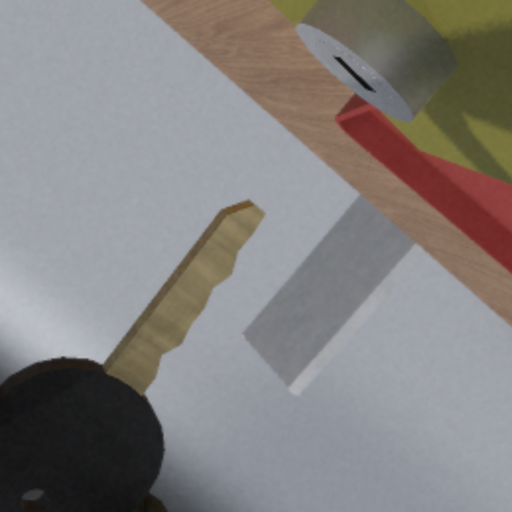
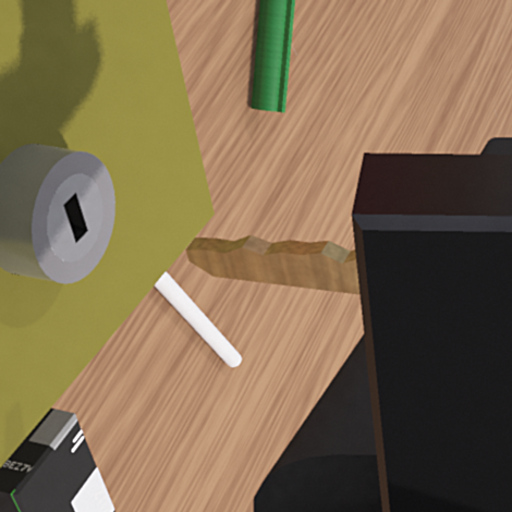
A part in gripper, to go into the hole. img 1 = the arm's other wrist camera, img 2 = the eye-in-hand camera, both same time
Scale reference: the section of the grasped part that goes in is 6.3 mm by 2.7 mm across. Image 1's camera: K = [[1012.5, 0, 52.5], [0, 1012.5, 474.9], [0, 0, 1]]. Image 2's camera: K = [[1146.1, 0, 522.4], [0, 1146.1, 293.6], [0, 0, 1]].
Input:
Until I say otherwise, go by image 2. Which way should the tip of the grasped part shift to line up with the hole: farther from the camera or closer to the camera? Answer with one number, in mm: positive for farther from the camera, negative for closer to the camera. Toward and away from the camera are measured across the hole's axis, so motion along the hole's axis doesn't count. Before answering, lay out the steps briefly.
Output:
Image 2: tip at x=191, y=249, hole at x=75, y=218
Image 1: tip at x=257, y=206, hole at x=353, y=73
Let g be the gap along the axis, d the offset away from image 2's camera, and s the offset downward in image 2
s ≈ 1.3 mm
In image 2 it looks 14.8 mm out along the axis: 0.82 g + 0.57 d = 14.8
In image 1 it looks 1.1 mm across the axis (right is positive): -0.91 d - 0.41 s = 1.1
Solving: g = 19.3 mm, d = -1.8 mm
=> +1.8
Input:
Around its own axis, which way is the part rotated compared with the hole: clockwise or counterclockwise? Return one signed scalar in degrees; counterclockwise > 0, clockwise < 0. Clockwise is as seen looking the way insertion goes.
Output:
0
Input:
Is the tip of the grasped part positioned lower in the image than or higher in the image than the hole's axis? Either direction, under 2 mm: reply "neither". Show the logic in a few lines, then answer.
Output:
Tip at x=191, y=249, hole at x=75, y=218
Gap along the axis ≈ 19.1 mm
Pushed straight in, it lands at x=65, y=226
Its miss has a component of 9.8 px down in the image
Scale that way ≈ 7.31 px/mm
Offset = 9.8 / 7.31 = 1.3 mm
=> neither
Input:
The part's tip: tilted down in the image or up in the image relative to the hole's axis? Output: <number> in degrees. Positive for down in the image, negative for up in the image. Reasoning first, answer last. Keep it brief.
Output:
Tip at x=191, y=249
20 mm back along its center line: x=332, y=265
If it were straight, that would be at x=331, y=274
The difference has a component of 8.9 px up in the image
At about 7.79 px/mm, that's 8.9 / 7.79 = 1.1 mm
Its tail end leans asin(1.1 / 20) = 3° that way, so its tip points down in the image
=> +3
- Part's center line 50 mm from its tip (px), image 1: x=29, y=499
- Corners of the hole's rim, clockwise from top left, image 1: x=331, y=54, x=341, y=57, x=376, y=92, x=365, y=89
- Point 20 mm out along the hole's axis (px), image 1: x=245, y=206
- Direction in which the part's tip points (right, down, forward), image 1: [0.58, -0.75, -0.32]
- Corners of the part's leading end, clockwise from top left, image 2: x=195, y=237, x=198, y=248, x=188, y=261, x=185, y=249
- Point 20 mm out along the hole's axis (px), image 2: x=206, y=241
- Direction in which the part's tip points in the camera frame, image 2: [-0.97, -0.12, 0.22]
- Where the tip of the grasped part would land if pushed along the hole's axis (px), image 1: x=363, y=76
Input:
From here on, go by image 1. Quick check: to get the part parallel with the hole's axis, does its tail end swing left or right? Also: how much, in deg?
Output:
Left, 1°
